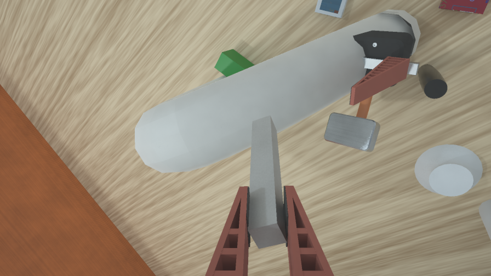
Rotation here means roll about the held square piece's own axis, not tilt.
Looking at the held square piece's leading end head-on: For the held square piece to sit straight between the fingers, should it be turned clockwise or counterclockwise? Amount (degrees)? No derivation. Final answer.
Counterclockwise, 19°

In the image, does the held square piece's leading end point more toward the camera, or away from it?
Away

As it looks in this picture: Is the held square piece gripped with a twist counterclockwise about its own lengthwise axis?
Yes
